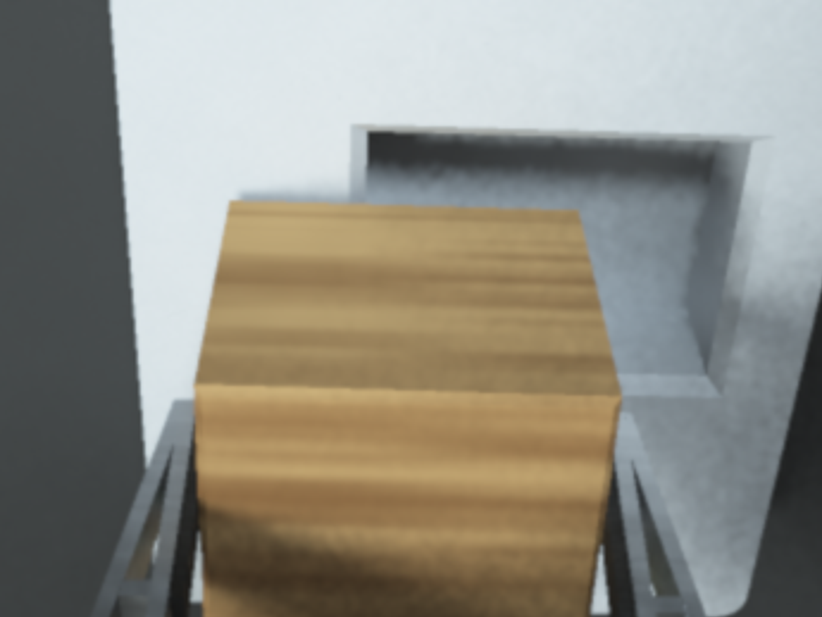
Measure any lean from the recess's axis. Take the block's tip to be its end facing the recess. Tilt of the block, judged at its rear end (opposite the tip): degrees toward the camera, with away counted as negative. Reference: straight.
3°
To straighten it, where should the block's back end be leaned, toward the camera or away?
It should be leaned away from the camera.
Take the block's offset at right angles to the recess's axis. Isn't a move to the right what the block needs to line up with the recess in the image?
Yes
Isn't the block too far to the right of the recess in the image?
No
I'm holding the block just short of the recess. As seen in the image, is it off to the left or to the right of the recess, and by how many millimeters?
To the left, 18.9 mm
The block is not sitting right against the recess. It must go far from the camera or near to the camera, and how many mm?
Near to the camera, by 3.4 mm.
